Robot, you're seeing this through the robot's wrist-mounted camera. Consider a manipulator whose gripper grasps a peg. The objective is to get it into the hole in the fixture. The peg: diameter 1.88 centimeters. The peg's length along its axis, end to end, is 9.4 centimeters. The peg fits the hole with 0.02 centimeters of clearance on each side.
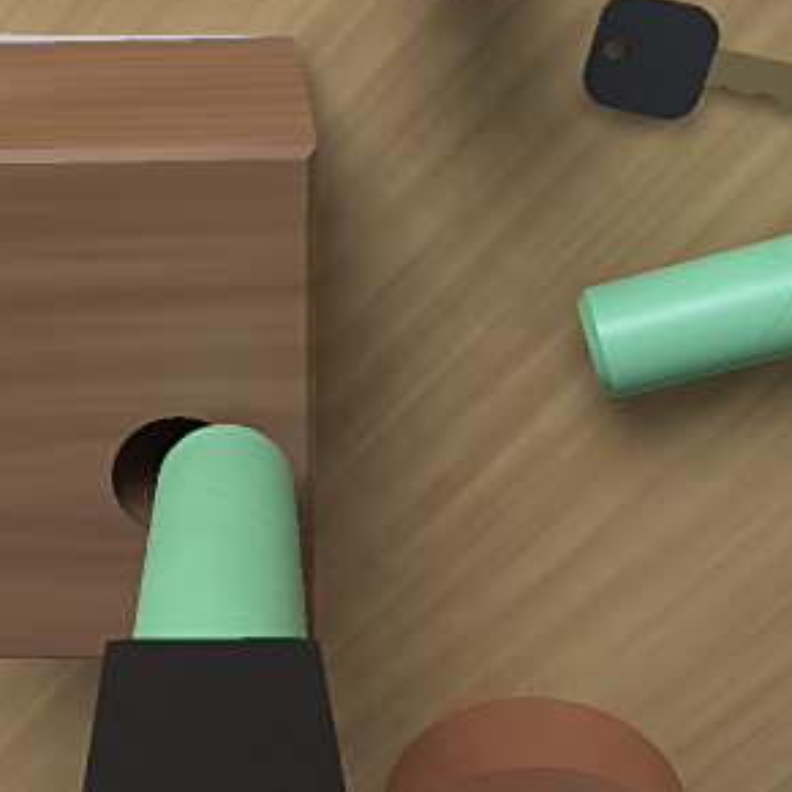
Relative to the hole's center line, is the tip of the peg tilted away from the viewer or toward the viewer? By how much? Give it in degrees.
9 degrees away

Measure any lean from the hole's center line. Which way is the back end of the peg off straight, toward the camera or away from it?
Toward the camera, by 9°.

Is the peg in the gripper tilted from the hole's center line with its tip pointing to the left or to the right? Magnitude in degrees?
1 degree right

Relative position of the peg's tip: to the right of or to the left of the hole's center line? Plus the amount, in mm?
6.5 mm right

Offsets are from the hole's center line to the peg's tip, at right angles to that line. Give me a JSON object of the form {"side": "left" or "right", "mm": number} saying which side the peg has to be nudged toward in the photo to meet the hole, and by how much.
{"side": "left", "mm": 6.5}
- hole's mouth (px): (179, 477)
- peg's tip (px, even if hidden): (225, 484)
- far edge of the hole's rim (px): (179, 536)
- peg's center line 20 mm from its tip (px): (224, 541)
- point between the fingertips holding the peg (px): (213, 776)
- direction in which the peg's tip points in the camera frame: [0.04, -0.20, 0.98]
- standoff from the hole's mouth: 2.5 mm
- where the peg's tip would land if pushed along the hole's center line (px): (225, 475)
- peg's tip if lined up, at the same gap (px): (179, 486)
